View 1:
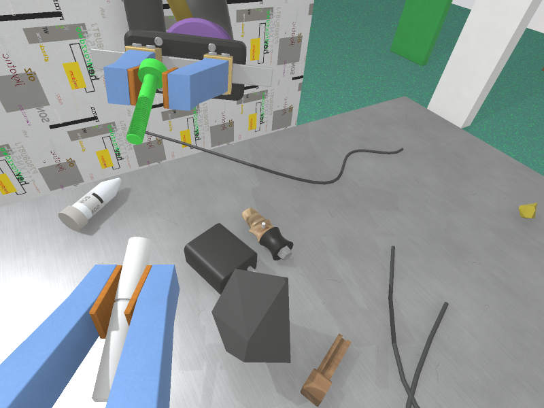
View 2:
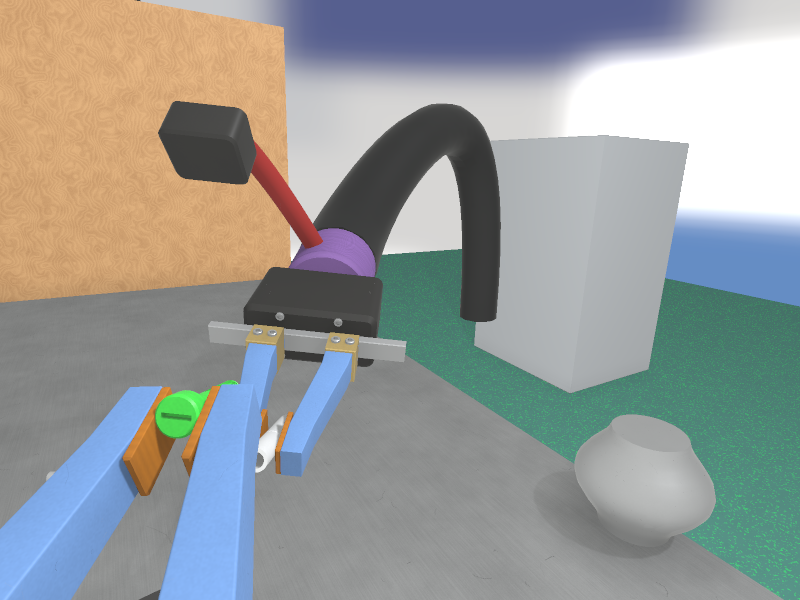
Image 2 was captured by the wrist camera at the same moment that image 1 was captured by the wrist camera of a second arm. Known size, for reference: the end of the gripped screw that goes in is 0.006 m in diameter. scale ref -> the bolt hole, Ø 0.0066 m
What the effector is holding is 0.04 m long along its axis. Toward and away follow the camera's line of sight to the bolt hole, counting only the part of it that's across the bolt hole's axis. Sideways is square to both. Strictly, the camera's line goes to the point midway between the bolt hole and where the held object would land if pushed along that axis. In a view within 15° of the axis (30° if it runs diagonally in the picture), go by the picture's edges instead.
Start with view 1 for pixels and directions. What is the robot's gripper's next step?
Shift the gripped screw 11 mm right and 31 mm farther from the camera. Then push it straight in.
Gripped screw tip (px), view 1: [134, 140]
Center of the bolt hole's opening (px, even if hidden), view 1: [140, 241]
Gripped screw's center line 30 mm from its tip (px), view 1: [150, 84]
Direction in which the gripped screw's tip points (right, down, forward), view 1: [-0.01, 0.87, -0.49]
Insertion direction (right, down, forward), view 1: [0.00, 0.87, -0.49]
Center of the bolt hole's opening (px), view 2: [255, 460]
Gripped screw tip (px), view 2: [231, 388]
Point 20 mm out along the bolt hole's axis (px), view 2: [239, 479]
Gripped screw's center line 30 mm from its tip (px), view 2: [193, 408]
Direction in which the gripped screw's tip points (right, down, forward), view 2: [0.00, 0.01, 1.00]
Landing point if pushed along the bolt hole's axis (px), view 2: [254, 376]
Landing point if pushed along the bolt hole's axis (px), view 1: [117, 203]
